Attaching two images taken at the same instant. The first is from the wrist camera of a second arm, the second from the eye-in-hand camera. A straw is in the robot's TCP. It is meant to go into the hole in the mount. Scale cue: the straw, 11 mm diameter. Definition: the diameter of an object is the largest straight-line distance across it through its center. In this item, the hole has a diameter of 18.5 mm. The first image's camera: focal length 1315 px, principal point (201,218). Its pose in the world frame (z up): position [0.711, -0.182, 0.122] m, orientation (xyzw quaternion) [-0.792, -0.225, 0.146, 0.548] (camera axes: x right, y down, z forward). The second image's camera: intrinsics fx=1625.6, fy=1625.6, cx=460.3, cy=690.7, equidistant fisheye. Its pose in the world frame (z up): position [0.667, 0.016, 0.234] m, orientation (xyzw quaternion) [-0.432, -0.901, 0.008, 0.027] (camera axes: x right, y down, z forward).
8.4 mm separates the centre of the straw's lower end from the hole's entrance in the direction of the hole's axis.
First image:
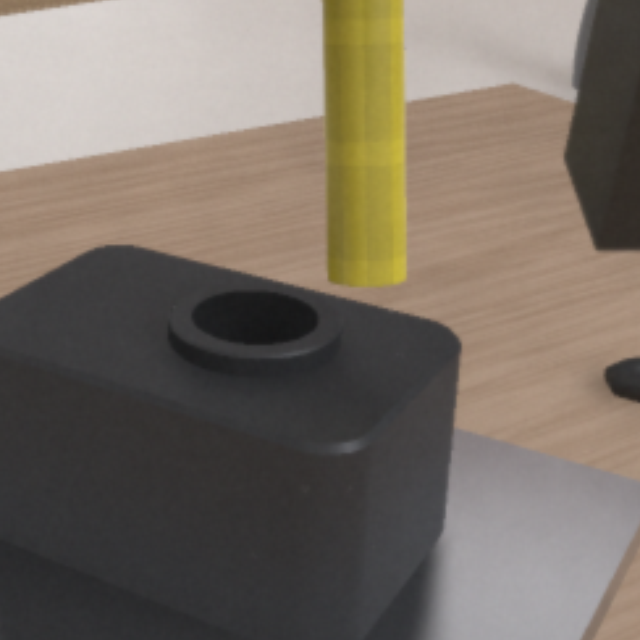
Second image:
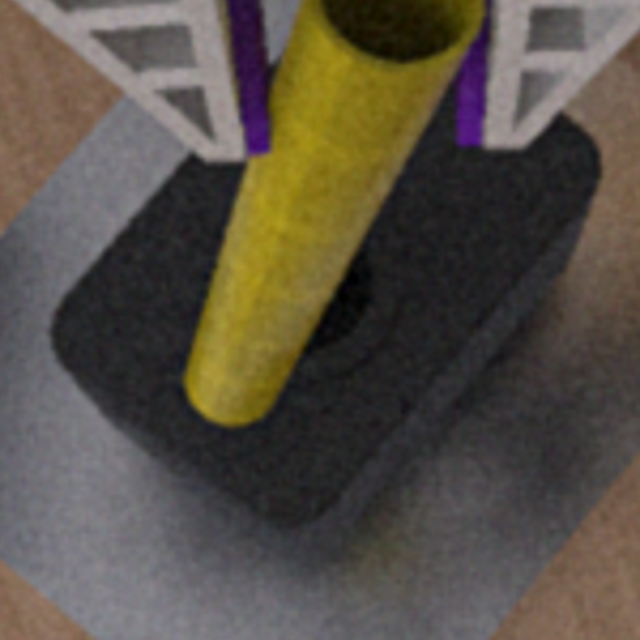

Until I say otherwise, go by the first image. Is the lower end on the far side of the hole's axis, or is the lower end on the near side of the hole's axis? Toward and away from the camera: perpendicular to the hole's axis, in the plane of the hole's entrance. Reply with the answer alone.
near side
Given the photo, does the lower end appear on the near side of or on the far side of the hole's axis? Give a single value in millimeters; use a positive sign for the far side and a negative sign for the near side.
-3.5
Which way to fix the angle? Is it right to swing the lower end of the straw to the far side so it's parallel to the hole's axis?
yes
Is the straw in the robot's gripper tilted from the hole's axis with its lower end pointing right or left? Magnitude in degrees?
right, 4 degrees
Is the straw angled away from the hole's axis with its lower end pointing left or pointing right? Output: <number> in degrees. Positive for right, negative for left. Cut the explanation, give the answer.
4
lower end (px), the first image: (366,278)
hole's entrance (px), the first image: (255,316)
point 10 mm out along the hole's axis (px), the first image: (257,252)
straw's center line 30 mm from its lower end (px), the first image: (363,60)
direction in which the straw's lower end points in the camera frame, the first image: [0.04, 0.98, 0.17]
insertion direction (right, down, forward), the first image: [-0.02, 0.93, 0.36]
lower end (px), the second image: (232,379)
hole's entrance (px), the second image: (298,281)
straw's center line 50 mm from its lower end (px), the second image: (291,237)
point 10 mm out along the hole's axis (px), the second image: (293,257)
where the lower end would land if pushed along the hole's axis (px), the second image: (239,394)
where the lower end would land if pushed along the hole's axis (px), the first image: (363,333)
